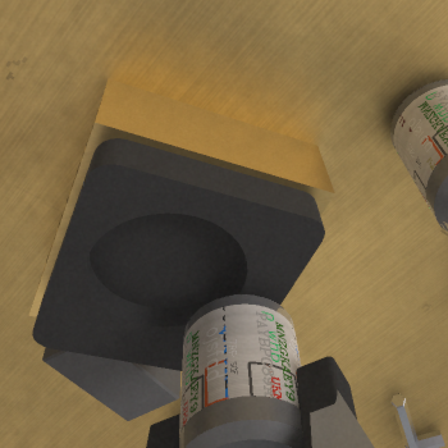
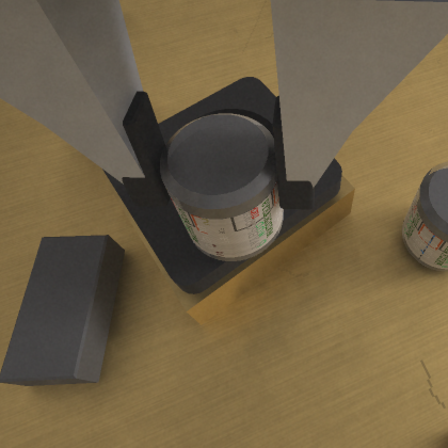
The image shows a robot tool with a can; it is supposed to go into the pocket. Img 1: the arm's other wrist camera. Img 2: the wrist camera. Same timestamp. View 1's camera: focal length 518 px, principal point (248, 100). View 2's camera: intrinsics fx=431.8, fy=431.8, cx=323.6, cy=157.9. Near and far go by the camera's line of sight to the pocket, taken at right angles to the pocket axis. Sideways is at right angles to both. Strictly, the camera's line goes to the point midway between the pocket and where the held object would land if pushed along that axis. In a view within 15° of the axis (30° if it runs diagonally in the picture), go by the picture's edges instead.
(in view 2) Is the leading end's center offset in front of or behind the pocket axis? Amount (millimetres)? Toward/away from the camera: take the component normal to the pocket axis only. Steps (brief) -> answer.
View 2: leading end at (237, 220), pocket at (226, 154)
View 1: leading end at (239, 327), pocket at (167, 274)
Let g be the gap along the axis, d the offset away from view 2's camera, and s the offset to the right in view 2
s ≈ -3.0 mm
In view 2 it looks -17.3 mm out along the axis: 0.55 g + 0.83 d + 0.02 s = -17.3
In view 1 it looks 11.1 mm out along the axis: 0.74 g - 0.37 d - 0.55 s = 11.1
Solving: g = 1.8 mm, d = -22.0 mm
=> In front, 22.0 mm
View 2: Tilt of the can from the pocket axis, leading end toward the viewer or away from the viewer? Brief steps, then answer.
Leading end at (237, 220)
30 mm back along its center line: (218, 153)
If it were straight, that would be at (215, 161)
The difference has a component of 6.6 px away from the viewer
At about 4.07 px/mm, that's 6.6 / 4.07 = 1.6 mm
Its back end leans asin(1.6 / 30) = 3° that way, so its leading end points toward the viewer
=> Toward
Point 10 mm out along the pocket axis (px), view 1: (165, 315)
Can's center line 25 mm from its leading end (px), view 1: (246, 442)
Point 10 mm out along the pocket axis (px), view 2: (220, 134)
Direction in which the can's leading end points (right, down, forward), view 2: [-0.04, 0.57, 0.82]
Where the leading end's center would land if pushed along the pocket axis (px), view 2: (238, 222)
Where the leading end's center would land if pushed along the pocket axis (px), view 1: (238, 320)
